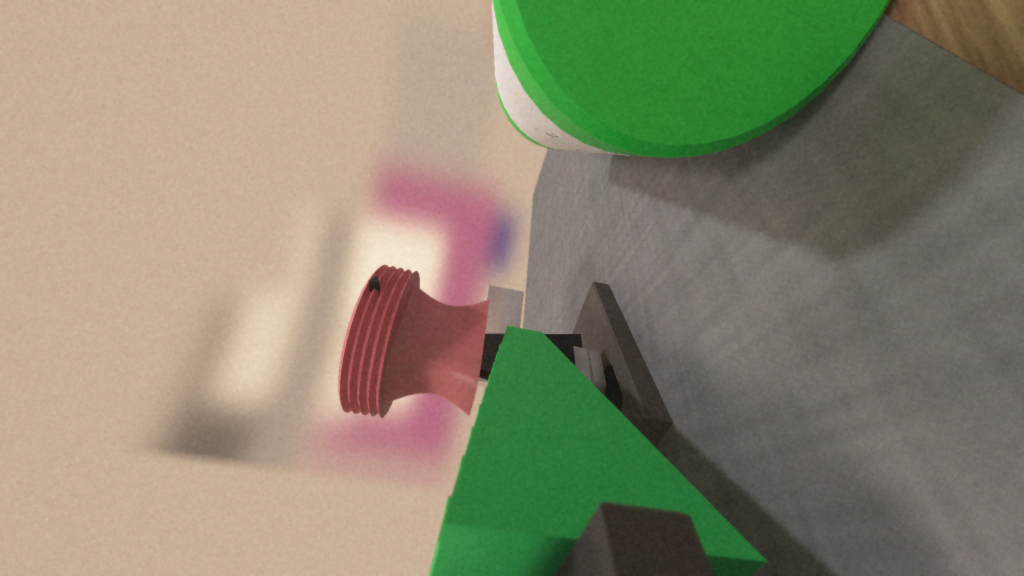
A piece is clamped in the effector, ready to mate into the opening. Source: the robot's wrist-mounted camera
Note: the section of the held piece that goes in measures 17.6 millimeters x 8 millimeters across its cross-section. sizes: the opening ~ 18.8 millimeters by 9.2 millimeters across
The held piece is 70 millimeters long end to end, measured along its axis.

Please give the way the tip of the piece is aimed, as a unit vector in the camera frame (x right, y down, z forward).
[0.98, 0.19, 0.11]

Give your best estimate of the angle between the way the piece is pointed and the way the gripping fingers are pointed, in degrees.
90

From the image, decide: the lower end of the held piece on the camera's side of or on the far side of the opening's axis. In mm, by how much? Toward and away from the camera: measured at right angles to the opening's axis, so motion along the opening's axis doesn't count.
3.9 mm to the far side

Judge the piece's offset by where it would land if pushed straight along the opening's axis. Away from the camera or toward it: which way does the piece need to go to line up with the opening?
toward

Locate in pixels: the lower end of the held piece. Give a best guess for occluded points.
(598, 374)

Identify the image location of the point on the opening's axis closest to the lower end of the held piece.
(602, 389)

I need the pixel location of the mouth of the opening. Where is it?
(609, 390)

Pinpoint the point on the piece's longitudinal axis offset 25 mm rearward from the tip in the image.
(519, 361)

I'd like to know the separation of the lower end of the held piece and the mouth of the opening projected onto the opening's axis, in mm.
2.4

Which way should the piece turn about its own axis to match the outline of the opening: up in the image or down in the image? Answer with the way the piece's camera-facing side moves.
Up

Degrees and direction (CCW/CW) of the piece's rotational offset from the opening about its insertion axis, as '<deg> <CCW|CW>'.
12 CW

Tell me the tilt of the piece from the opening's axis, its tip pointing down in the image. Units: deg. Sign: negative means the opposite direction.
0

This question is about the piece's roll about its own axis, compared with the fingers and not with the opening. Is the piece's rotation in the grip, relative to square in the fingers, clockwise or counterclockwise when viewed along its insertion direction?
Clockwise

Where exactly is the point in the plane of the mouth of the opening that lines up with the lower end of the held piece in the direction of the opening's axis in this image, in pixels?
(606, 375)

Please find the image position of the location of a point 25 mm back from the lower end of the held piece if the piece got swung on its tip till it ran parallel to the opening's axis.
(519, 360)

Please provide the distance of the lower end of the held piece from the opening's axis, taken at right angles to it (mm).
5.6

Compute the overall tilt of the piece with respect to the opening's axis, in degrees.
0
